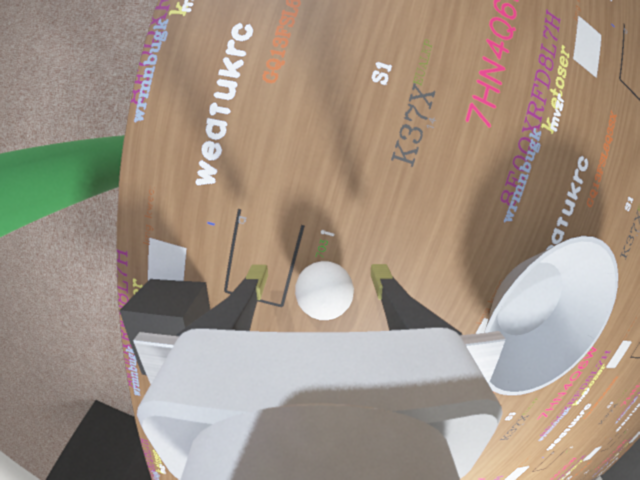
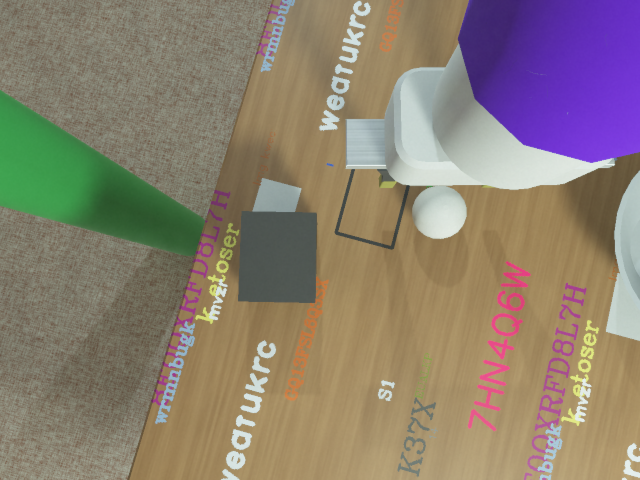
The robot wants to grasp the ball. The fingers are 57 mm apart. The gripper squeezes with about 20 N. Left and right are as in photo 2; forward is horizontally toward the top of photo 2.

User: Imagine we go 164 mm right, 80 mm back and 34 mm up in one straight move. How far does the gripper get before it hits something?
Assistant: About 27 mm
